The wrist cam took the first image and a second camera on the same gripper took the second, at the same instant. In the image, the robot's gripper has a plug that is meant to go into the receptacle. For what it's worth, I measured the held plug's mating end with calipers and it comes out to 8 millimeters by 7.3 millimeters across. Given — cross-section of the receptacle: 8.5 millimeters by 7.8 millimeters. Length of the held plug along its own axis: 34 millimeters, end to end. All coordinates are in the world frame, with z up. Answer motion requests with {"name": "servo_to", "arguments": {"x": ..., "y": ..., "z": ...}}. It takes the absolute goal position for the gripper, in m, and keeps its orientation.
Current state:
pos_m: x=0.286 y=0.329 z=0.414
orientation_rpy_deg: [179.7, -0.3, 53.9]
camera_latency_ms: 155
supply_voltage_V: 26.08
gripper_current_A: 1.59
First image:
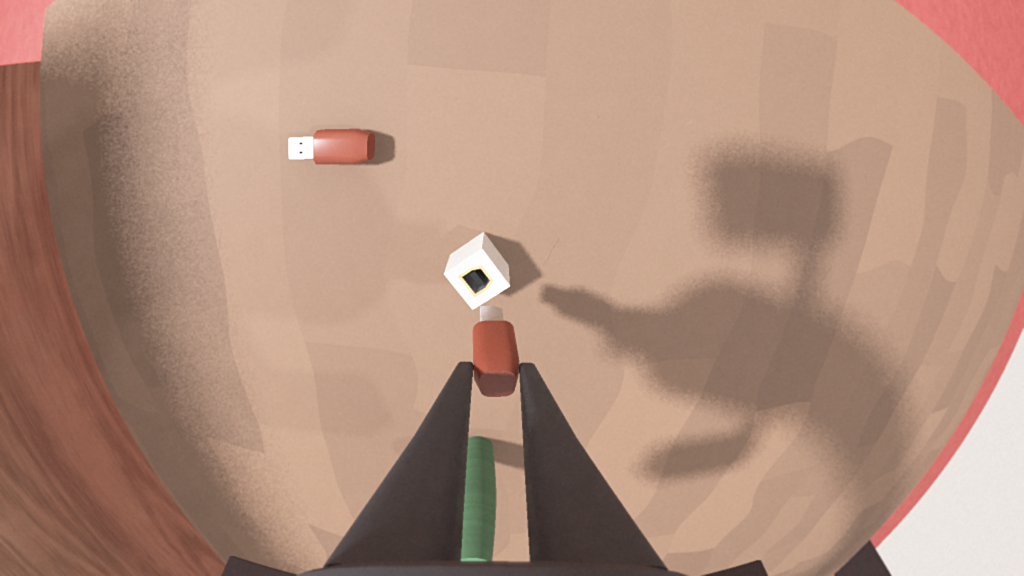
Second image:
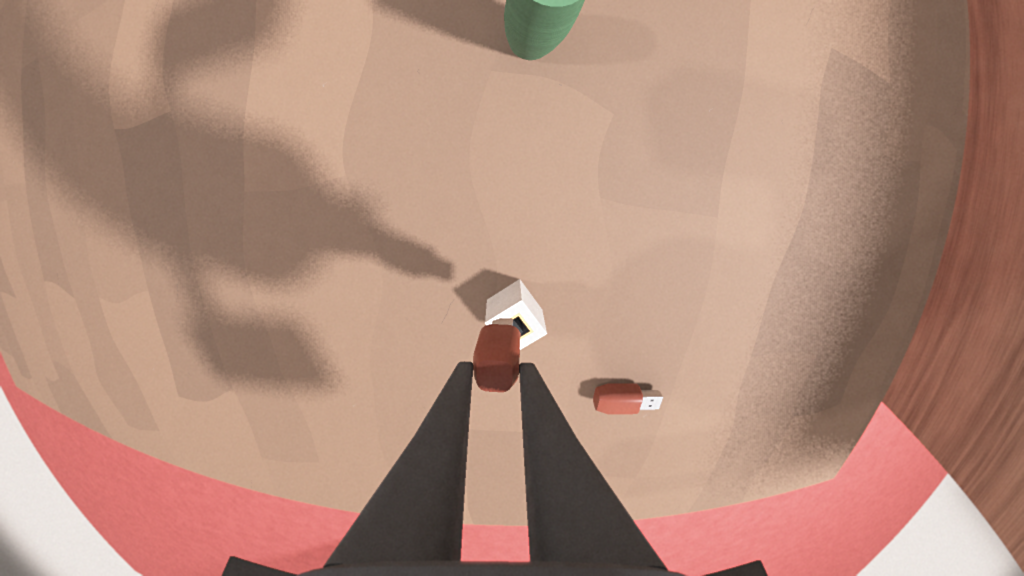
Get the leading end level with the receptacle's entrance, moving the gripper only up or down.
{"name": "servo_to", "arguments": {"x": 0.286, "y": 0.329, "z": 0.401}}
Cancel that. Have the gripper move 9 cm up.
{"name": "servo_to", "arguments": {"x": 0.286, "y": 0.329, "z": 0.504}}
